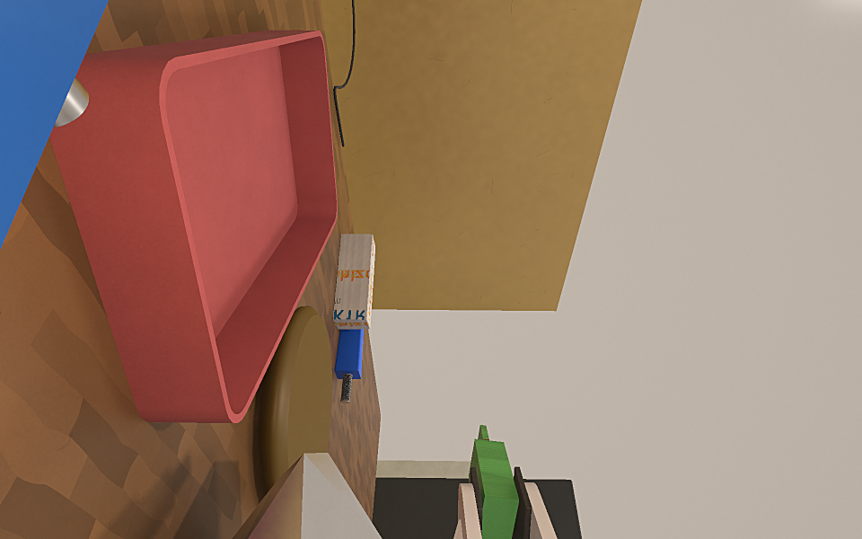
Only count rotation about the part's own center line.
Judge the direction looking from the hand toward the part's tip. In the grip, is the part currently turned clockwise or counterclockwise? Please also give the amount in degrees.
7° clockwise
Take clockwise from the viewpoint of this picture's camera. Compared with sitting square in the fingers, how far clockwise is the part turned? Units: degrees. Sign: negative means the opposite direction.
7
